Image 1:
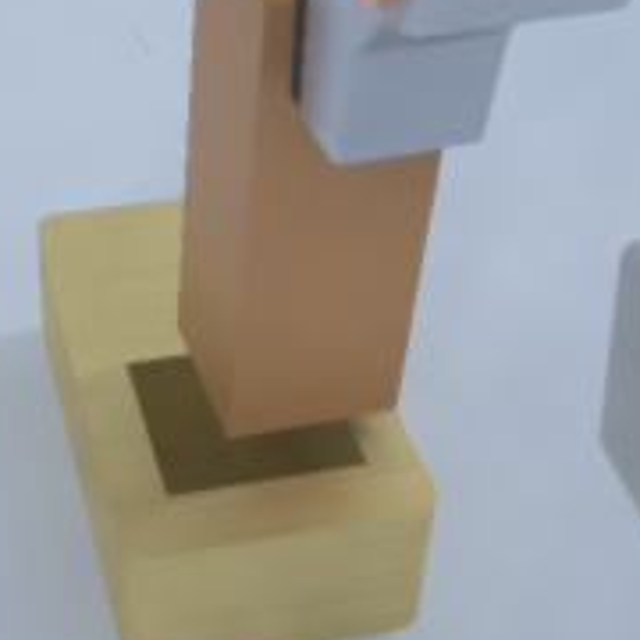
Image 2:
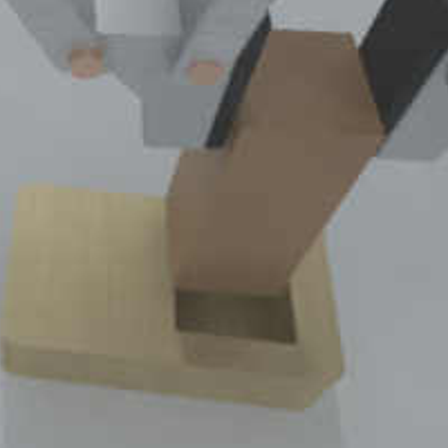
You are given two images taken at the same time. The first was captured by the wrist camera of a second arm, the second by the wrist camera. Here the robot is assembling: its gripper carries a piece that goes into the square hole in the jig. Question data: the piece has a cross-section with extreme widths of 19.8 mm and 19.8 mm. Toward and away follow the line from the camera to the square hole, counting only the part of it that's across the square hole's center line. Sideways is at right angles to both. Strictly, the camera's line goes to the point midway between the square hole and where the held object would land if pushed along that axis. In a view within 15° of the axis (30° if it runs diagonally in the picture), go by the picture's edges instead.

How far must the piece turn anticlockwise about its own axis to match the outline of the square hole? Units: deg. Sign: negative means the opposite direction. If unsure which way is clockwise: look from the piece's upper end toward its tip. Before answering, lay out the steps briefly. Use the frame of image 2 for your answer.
Across its tip, its midline runs from (168, 242) to (269, 248)
Matched to the square hole, that would run from (168, 239) to (269, 251)
So it's rolled about 3° anticlockwise
=> -3
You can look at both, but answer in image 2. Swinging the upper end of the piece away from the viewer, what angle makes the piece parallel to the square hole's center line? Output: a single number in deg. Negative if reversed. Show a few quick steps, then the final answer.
If it were straight, the piece would be seen about 30° from end-on
It's seen about 32° from end-on
Its upper end leans 32 - 30 = 2° away from the viewer, so its tip points toward the viewer
=> -2
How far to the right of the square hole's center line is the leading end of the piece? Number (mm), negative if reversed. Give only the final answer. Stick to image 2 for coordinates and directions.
-5.2
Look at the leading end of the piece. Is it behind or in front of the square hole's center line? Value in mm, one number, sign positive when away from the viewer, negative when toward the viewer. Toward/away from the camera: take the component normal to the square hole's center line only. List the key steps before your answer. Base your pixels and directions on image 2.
Image 2: tip at (218, 245), square hole at (231, 280)
Image 1: tip at (283, 366), square hole at (241, 411)
Let g be the gap along the axis, d the offset away from image 2's camera, and s the offset to the right in image 2
s ≈ -5.2 mm
In image 2 it looks 4.6 mm out along the axis: 0.47 g + 0.88 d + 0.03 s = 4.6
In image 1 it looks 5.4 mm out along the axis: 0.74 g - 0.12 d - 0.66 s = 5.4
Solving: g = 3.3 mm, d = 3.7 mm
=> 3.7
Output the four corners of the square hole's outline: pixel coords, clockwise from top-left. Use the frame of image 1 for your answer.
(125, 363), (307, 336), (367, 464), (167, 496)
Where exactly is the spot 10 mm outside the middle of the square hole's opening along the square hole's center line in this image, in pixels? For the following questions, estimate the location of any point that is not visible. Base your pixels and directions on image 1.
(244, 344)
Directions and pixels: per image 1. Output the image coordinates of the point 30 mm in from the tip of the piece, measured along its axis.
(308, 145)
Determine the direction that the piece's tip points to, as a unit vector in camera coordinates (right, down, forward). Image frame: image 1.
[-0.04, 0.79, 0.61]
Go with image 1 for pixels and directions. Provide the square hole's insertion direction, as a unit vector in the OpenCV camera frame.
[-0.01, 0.80, 0.61]
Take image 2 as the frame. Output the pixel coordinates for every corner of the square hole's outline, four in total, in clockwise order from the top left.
(172, 223), (284, 234), (297, 345), (174, 330)
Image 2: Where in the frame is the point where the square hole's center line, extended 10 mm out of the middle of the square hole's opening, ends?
(244, 258)
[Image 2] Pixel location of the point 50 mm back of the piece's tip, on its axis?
(296, 86)
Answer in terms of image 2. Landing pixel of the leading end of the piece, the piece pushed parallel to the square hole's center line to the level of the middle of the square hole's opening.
(215, 252)
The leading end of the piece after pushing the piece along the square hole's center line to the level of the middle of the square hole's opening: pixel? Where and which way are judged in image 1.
(281, 388)
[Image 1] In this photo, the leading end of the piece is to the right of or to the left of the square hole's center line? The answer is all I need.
right
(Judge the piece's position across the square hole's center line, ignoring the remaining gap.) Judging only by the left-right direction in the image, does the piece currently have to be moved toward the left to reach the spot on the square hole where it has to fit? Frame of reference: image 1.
Yes
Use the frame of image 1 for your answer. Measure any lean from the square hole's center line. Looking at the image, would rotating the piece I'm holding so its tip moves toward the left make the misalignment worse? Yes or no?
Yes
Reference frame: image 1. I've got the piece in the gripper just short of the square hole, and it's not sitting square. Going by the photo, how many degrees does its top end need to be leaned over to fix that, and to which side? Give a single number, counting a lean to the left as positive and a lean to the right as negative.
2°
